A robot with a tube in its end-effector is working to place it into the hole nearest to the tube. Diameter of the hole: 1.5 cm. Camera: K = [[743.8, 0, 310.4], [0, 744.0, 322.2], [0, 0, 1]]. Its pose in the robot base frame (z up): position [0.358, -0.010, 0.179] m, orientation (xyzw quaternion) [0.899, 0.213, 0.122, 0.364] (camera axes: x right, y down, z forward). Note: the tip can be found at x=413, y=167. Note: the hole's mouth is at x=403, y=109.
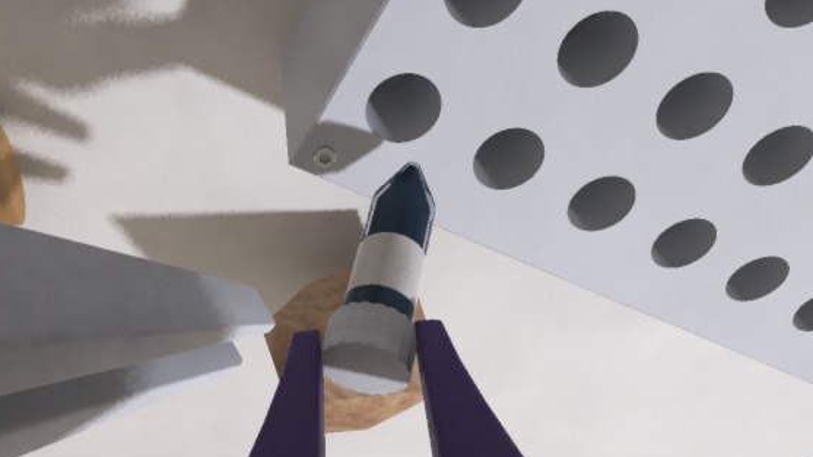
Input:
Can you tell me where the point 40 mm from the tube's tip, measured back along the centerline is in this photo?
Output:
x=373, y=332
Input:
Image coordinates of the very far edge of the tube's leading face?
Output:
x=414, y=173
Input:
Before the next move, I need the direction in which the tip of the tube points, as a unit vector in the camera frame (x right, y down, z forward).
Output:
[0.24, -0.79, 0.56]
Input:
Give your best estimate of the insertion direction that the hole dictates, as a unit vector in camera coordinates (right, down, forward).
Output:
[-0.06, -0.71, 0.71]
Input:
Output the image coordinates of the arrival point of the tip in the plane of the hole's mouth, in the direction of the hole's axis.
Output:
x=405, y=140
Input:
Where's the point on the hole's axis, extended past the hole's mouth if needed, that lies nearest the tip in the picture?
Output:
x=411, y=135
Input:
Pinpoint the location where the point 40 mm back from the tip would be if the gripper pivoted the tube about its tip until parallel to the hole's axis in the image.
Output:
x=454, y=310
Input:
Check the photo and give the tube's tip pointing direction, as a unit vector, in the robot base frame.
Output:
[0.19, 0.29, -0.94]
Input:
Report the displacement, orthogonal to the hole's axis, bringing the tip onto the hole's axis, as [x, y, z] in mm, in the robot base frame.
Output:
[-4.2, 5.7, 0.0]
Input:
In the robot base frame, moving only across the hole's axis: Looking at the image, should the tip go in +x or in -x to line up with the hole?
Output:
-x
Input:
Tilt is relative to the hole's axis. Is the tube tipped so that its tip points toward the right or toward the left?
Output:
Its tip points toward the right.
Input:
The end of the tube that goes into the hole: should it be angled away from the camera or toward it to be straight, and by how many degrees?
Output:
Away from the camera, 3°
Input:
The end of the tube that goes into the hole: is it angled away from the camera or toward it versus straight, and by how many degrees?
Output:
Toward the camera, 3°
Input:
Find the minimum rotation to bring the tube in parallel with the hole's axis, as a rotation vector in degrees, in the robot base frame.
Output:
[-17, 11, 0]
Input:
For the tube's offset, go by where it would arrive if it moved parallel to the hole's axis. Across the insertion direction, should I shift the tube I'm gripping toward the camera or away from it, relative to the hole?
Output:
I should shift it toward the camera.
